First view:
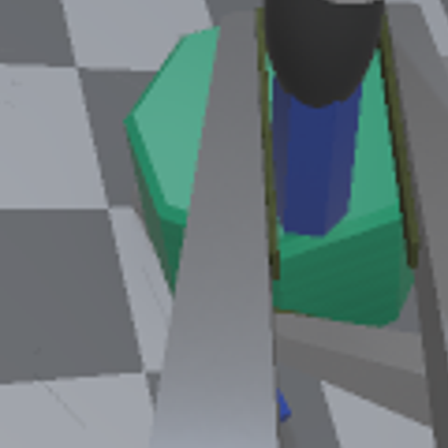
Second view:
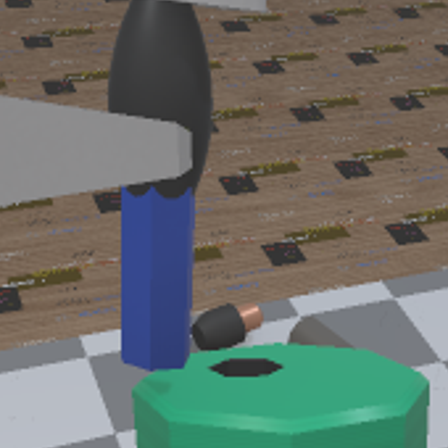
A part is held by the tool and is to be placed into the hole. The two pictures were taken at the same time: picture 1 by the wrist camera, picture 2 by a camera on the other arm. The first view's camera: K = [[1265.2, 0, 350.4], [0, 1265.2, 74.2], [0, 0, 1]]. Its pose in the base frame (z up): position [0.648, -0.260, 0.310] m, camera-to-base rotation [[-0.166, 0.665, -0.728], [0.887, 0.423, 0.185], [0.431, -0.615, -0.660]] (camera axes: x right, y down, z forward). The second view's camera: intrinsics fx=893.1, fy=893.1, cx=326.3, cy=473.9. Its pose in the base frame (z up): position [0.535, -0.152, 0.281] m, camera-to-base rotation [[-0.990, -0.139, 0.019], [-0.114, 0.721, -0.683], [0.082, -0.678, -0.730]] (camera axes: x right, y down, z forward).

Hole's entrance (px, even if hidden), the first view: x=243, y=146
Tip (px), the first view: x=308, y=209
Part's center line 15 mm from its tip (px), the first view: x=315, y=112
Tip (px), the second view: x=156, y=360
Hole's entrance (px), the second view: x=246, y=367
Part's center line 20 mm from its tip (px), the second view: x=159, y=189
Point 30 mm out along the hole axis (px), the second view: x=237, y=123
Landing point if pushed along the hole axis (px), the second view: x=158, y=385
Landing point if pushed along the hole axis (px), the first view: x=308, y=226

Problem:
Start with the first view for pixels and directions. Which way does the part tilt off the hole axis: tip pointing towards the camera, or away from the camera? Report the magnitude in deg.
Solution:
5 degrees towards

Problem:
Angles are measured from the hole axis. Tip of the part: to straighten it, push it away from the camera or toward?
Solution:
Away

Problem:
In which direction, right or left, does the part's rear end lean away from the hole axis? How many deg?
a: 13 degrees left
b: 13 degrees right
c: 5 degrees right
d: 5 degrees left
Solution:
c

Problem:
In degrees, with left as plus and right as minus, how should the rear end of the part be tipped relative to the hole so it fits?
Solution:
+5°

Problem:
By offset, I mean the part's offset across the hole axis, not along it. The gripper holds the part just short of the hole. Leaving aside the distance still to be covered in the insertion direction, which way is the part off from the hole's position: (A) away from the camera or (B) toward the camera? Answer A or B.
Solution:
B

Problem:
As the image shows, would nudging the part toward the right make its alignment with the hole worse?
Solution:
Yes

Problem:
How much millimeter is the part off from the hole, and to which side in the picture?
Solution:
6.6 mm to the right

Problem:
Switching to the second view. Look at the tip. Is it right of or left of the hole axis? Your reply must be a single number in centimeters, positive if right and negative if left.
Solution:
-1.12

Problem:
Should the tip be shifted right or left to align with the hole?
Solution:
Right
